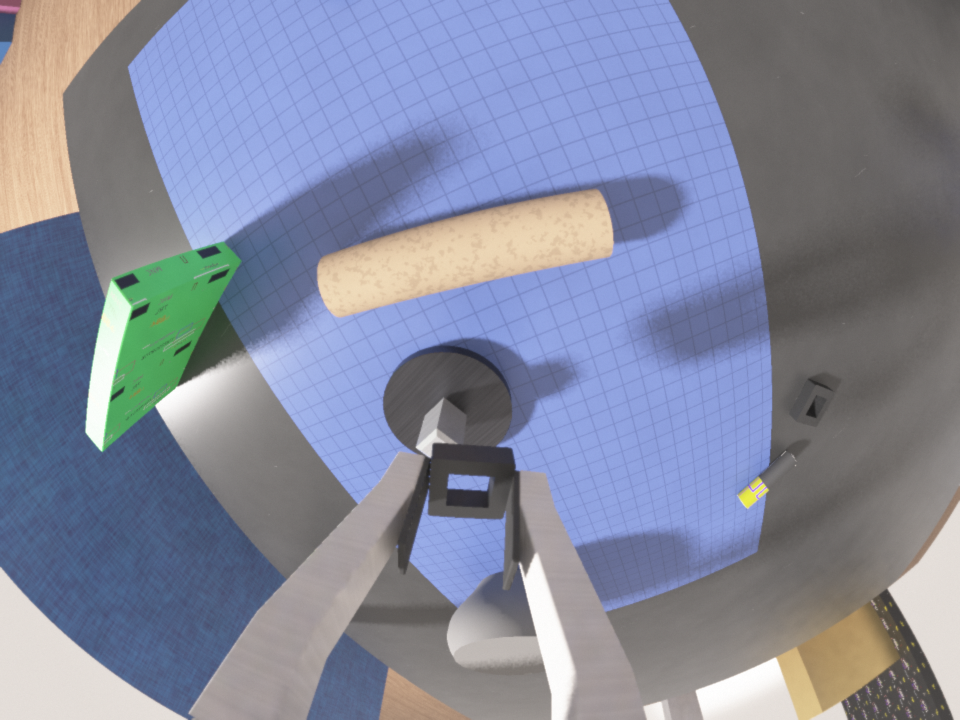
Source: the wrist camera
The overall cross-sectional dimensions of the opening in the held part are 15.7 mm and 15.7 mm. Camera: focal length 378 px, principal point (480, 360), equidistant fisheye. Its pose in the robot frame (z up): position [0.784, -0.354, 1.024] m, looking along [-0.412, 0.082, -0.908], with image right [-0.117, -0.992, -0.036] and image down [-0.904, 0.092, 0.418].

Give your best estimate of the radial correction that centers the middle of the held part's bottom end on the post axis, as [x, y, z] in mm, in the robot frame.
[-7.1, 15.9, 0.0]
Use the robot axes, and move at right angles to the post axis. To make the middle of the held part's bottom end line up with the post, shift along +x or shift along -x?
-x
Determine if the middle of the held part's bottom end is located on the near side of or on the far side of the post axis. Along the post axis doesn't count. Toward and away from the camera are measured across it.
Near side
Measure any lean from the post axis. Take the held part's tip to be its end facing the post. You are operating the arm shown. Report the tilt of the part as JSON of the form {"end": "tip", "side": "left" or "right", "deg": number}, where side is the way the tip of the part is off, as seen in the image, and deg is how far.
{"end": "tip", "side": "left", "deg": 5}
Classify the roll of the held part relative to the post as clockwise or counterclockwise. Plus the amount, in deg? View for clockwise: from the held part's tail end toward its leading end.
35° counterclockwise
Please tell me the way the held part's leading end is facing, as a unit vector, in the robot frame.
[0.01, 0.09, -1.00]
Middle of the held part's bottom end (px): (468, 474)
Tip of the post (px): (438, 450)
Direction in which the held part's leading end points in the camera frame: [-0.06, -0.42, 0.91]
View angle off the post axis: 39°
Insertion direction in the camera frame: [0.04, -0.42, 0.91]
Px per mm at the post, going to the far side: 1.7
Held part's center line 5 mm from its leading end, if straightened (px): (468, 483)
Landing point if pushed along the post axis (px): (472, 435)
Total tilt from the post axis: 5°
